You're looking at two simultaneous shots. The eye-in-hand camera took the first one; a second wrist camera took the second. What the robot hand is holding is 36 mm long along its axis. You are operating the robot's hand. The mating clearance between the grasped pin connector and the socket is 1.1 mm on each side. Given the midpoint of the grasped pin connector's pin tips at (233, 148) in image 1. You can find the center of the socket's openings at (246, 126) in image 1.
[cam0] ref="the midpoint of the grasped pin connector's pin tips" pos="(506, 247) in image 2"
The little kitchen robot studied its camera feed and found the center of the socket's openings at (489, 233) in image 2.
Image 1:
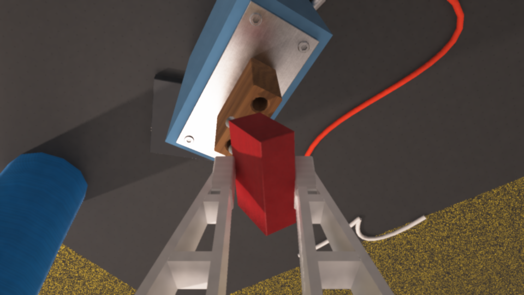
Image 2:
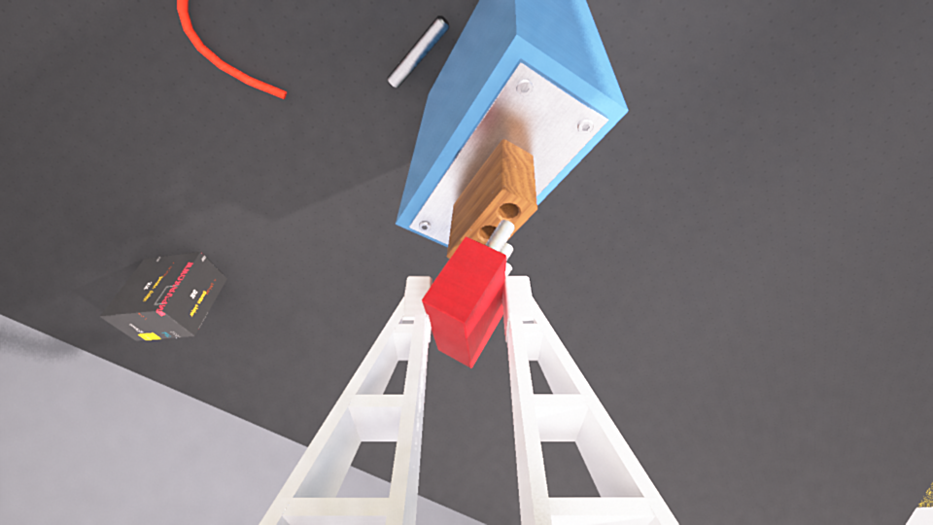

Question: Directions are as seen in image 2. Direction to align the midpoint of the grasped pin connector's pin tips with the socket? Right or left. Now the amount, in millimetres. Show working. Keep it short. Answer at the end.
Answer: Leading end at (506, 247), socket at (489, 233)
Gap along the axis ≈ 10.2 mm
Pushed straight in, it lands at (506, 225)
Its miss has a component of 17.3 px right
Scale that way ≈ 2.89 px/mm
Offset = 17.3 / 2.89 = 6.0 mm
Answer: left, 6.0 mm
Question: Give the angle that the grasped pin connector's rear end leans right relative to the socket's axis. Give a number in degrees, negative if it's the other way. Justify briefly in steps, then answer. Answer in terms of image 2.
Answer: Leading end at (506, 247)
30 mm back along its center line: (459, 321)
If it were straight, that would be at (506, 324)
The difference has a component of 48.0 px left
At about 3.48 px/mm, that's 48.0 / 3.48 = 13.8 mm
Its rear end leans asin(13.8 / 30) = 27° that way, so its leading end points right
Answer: -27
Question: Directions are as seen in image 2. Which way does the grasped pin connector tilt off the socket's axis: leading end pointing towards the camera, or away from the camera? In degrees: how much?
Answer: towards, 11°
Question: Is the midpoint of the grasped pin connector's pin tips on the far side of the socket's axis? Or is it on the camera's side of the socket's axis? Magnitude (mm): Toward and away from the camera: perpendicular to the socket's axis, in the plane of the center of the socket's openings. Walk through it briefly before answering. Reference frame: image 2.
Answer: Image 2: leading end at (506, 247), socket at (489, 233)
Image 1: leading end at (233, 148), socket at (246, 126)
Let g be the gap along the axis, d the offset away from image 2's camera, and s the offset to the right in image 2
s ≈ 6.0 mm
In image 2 it looks 4.1 mm out along the axis: 0.7 g + 0.72 d - 0.02 s = 4.1
In image 1 it looks 9.2 mm out along the axis: 0.55 g - 0.84 d + 0.03 s = 9.2
Solving: g = 10.2 mm, d = -4.1 mm
Answer: camera's side, 4.1 mm
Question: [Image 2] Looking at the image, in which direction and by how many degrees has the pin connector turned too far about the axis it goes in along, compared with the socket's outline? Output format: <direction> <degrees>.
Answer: counterclockwise 31
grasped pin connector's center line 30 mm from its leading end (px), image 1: (270, 178)
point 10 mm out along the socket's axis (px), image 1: (247, 139)
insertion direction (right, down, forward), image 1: [-0.06, -0.59, 0.81]
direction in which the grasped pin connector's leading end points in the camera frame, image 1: [-0.51, -0.35, 0.79]
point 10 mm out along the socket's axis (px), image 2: (488, 254)
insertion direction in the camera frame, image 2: [0.06, -0.74, 0.66]
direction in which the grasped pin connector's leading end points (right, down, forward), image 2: [0.51, -0.75, 0.42]
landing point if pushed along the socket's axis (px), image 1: (233, 134)
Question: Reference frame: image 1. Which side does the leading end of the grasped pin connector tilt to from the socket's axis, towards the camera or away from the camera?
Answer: away
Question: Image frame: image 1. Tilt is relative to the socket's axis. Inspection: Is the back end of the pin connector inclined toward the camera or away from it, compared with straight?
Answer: The back end is inclined 13° toward the camera.
